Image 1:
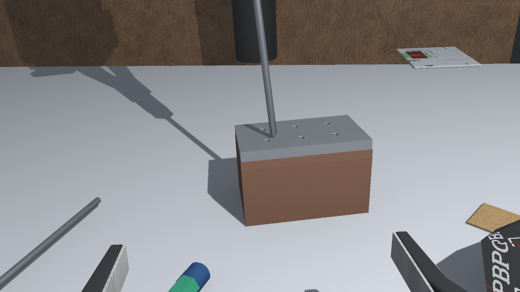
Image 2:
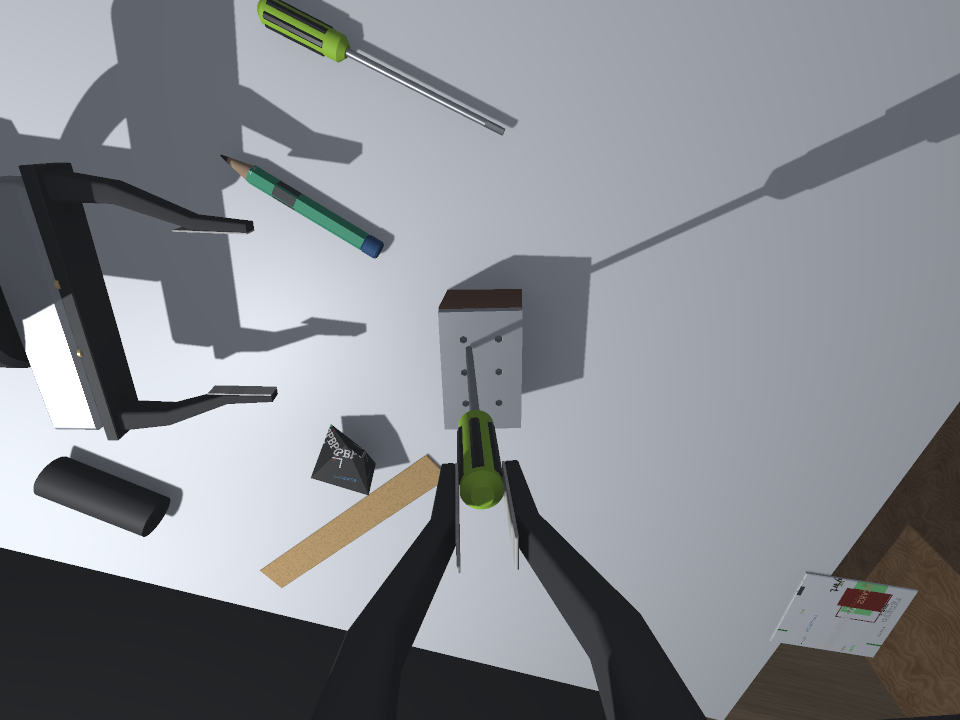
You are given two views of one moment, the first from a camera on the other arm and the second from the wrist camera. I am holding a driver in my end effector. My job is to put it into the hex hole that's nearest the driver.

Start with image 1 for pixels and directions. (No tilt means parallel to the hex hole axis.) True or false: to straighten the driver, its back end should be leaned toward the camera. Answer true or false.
true

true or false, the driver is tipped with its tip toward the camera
true

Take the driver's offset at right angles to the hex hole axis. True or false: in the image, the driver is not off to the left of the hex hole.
True

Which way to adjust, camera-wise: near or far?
Near.

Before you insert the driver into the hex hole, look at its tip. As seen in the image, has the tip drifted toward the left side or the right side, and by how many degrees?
The right side, 4.1 degrees

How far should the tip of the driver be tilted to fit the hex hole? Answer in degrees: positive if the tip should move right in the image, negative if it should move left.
-4.1°
